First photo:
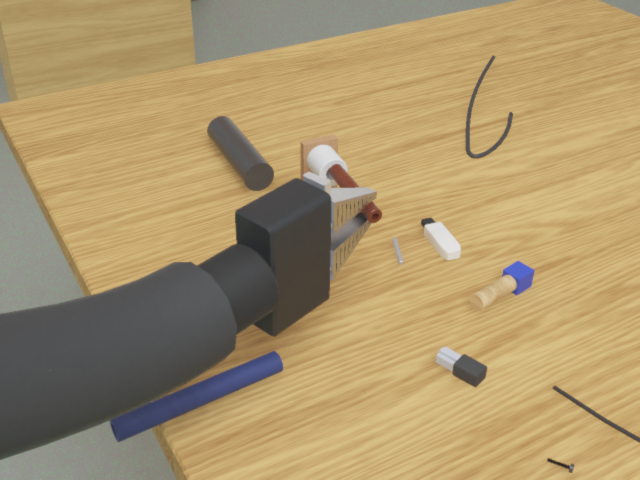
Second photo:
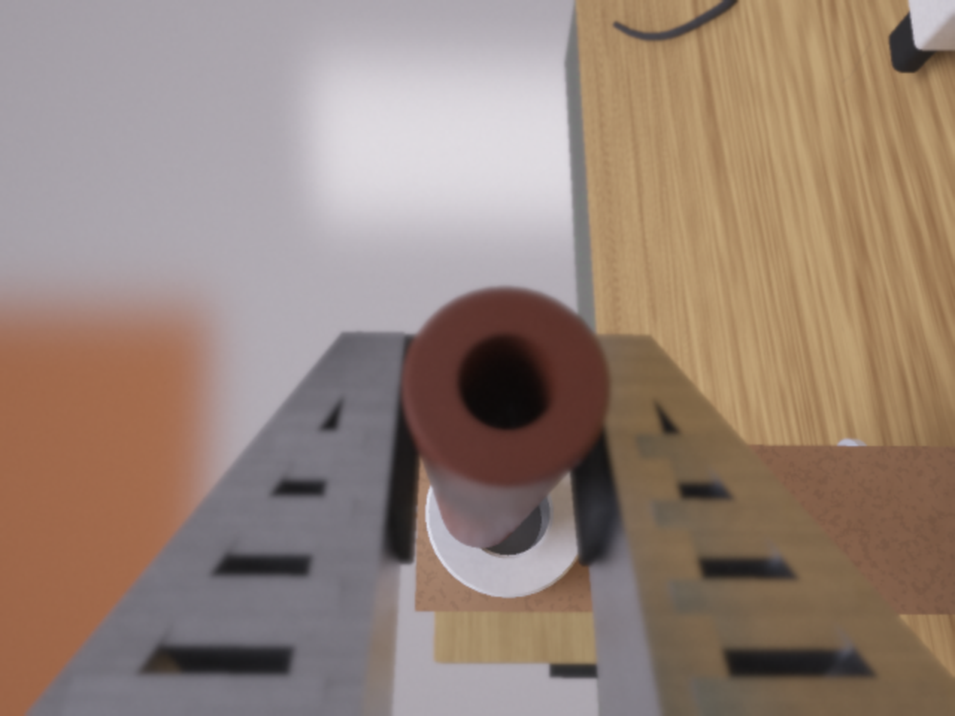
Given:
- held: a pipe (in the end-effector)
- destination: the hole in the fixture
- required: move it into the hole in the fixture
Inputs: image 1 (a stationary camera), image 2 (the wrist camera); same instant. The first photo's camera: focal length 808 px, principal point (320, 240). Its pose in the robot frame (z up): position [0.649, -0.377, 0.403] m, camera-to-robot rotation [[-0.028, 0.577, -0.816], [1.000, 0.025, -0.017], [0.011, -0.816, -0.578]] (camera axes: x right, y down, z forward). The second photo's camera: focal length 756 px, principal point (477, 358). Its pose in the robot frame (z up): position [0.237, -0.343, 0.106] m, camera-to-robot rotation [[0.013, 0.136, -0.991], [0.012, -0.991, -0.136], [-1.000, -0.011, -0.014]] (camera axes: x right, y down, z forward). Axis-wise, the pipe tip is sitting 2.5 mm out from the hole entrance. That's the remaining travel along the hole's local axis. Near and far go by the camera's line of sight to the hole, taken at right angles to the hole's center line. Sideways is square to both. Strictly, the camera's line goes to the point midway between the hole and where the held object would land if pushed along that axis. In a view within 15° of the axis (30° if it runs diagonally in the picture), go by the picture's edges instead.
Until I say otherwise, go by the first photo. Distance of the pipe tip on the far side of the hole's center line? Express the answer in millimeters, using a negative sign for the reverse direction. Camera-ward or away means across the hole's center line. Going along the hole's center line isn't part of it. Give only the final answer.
-3

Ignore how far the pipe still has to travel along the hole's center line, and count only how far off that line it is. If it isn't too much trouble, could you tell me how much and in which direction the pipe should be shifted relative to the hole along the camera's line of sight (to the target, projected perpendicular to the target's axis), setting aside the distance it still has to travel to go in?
3 mm away from the camera
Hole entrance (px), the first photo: (333, 173)
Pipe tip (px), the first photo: (335, 170)
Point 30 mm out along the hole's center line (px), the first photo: (350, 193)
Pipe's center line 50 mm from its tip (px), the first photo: (365, 204)
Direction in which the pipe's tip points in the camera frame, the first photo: [-0.39, -0.54, 0.75]
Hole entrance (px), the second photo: (507, 511)
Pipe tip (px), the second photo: (480, 506)
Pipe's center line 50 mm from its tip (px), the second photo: (495, 438)
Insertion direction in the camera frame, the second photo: [-0.02, 0.29, 0.96]
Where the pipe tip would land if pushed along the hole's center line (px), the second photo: (480, 508)
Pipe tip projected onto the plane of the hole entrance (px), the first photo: (334, 168)

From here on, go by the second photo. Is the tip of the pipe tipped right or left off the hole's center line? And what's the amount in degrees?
0°
